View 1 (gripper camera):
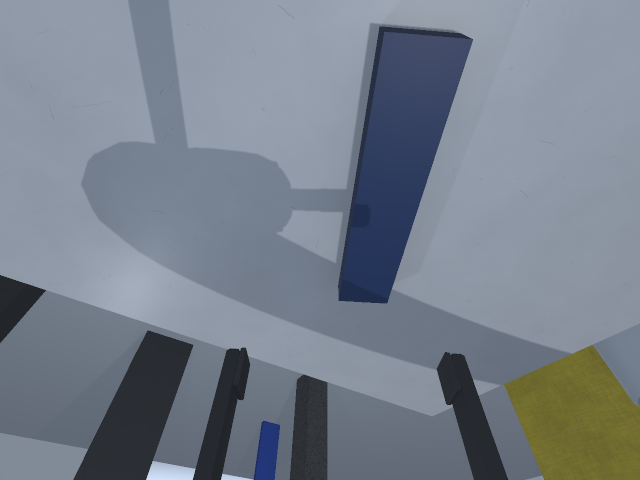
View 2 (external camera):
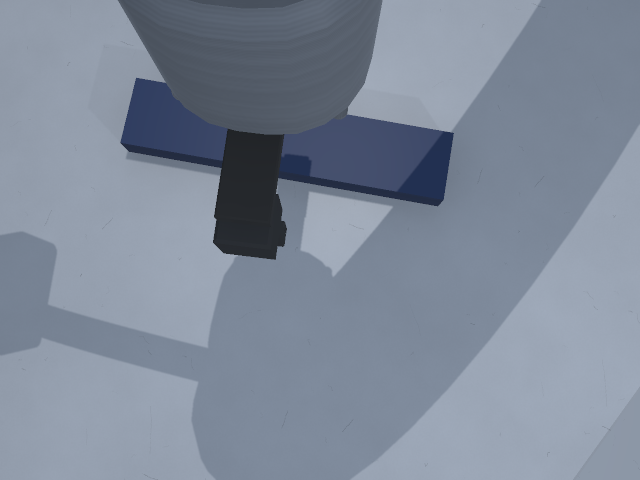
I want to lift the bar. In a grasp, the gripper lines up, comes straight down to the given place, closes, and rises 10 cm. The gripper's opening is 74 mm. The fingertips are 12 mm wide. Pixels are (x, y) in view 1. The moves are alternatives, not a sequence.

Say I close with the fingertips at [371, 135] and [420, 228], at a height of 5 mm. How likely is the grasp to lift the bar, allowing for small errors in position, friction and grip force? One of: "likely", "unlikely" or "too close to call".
unlikely

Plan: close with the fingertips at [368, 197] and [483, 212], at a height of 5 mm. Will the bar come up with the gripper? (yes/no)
no
